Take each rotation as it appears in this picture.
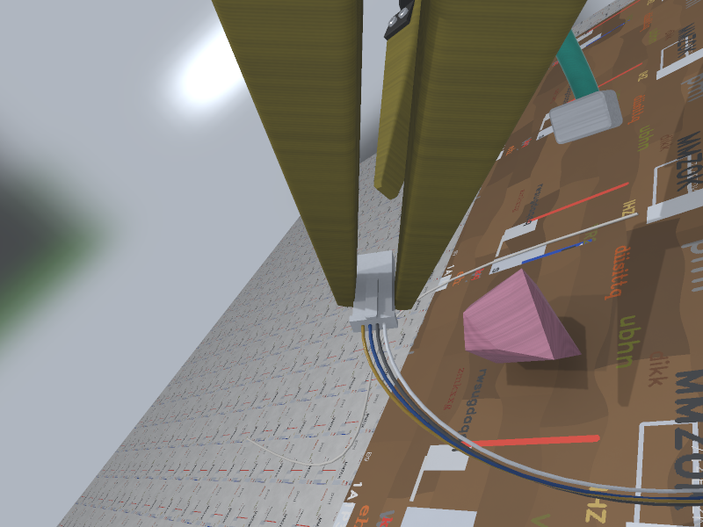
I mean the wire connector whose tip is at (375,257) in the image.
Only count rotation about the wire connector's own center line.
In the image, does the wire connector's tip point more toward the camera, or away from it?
away
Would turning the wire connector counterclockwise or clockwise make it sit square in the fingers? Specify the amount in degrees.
15° clockwise
